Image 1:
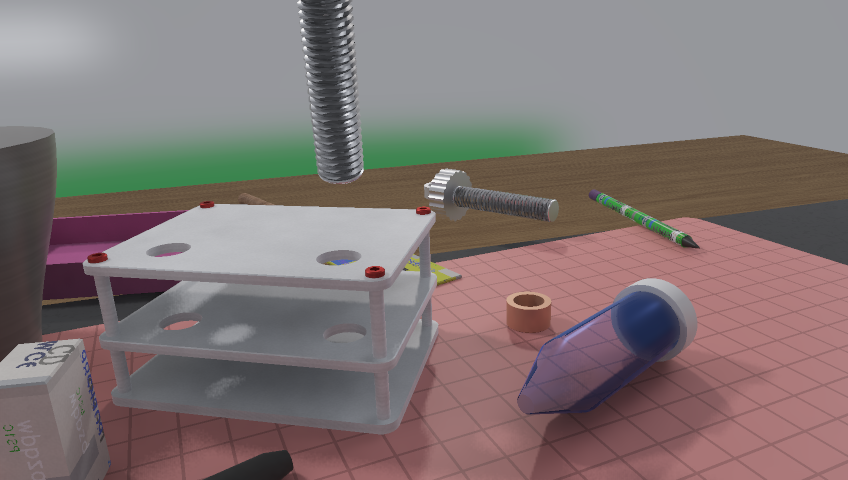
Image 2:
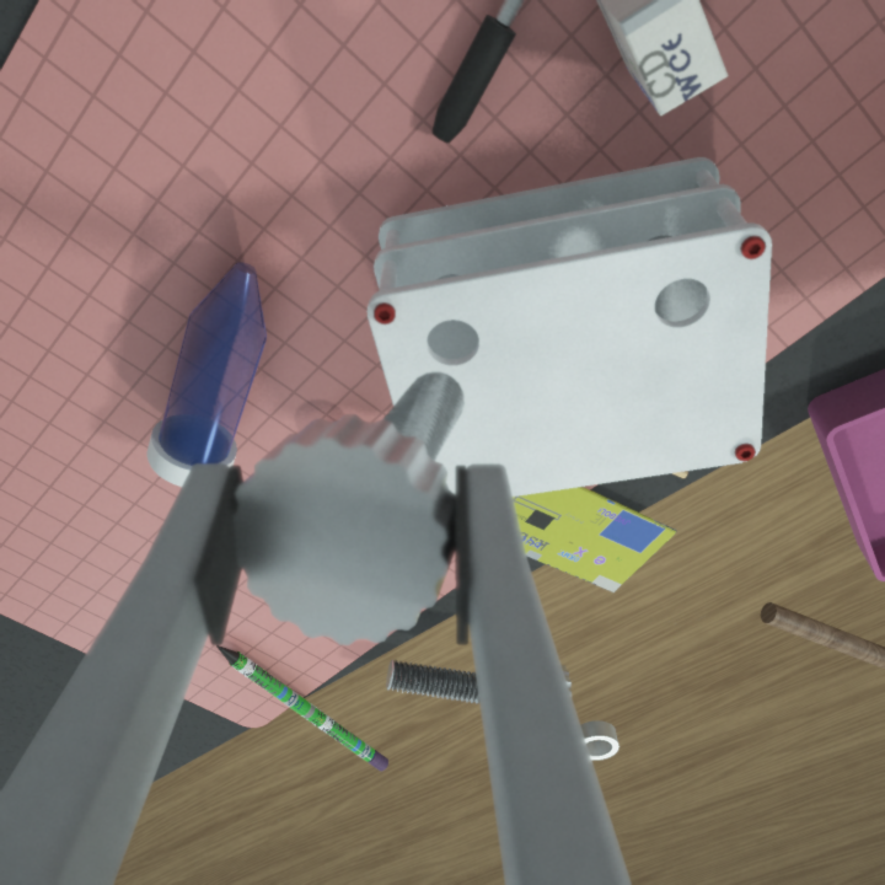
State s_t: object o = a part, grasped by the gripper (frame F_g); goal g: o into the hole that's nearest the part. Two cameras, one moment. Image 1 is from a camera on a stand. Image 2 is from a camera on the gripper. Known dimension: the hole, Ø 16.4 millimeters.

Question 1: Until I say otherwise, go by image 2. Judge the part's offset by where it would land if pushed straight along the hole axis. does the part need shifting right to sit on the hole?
yes
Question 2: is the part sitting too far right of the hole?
no
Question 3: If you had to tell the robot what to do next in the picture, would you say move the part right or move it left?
I'd say move it right.
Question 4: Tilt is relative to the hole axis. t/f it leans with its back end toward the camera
true
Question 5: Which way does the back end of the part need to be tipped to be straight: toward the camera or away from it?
The back end needs to be tipped away from the camera.
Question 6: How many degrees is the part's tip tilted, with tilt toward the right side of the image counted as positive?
10°
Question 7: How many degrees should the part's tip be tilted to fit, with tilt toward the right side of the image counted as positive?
-10°
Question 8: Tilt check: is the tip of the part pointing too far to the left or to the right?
right
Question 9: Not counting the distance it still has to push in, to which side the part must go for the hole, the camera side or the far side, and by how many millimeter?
To the far side, 2 mm.
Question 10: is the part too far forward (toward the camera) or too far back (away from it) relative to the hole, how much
too far forward, 2 mm
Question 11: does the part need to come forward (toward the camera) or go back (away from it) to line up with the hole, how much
back, 2 mm
